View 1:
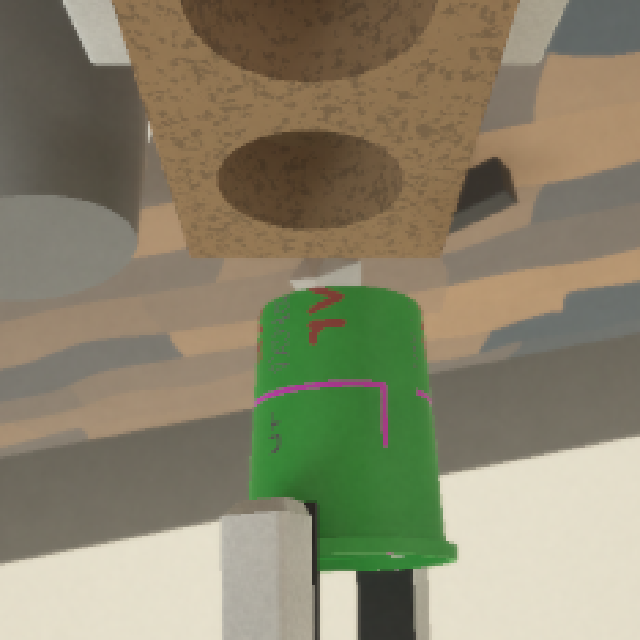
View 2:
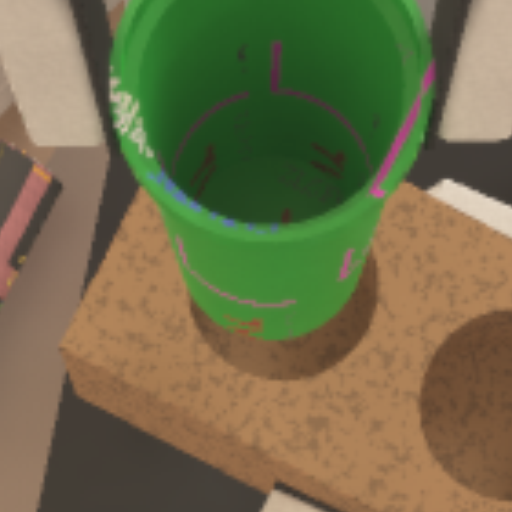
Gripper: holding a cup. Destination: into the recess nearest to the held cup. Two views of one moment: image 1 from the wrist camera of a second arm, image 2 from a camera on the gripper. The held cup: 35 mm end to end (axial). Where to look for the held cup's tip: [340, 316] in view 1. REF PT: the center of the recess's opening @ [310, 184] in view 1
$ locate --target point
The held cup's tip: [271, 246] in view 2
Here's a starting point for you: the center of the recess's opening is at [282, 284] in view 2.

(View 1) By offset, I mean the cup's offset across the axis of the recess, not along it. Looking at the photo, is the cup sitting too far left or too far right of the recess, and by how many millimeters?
Too far right, 4.3 mm
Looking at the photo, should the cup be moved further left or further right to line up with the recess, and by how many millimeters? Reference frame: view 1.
Further left, 4.3 mm
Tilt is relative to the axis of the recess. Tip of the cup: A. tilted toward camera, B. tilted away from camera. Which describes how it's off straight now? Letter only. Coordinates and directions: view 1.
A
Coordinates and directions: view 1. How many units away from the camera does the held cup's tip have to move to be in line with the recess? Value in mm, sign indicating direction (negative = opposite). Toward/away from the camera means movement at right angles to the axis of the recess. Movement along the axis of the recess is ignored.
-0.4
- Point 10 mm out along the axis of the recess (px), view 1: [310, 250]
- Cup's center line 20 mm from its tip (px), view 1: [343, 454]
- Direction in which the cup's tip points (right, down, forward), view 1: [-0.02, -0.99, 0.10]
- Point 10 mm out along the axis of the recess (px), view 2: [286, 252]
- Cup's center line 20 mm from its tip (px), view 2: [271, 162]
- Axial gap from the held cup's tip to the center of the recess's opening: 19.8 mm
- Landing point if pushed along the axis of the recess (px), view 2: [266, 309]
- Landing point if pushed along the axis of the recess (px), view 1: [339, 186]
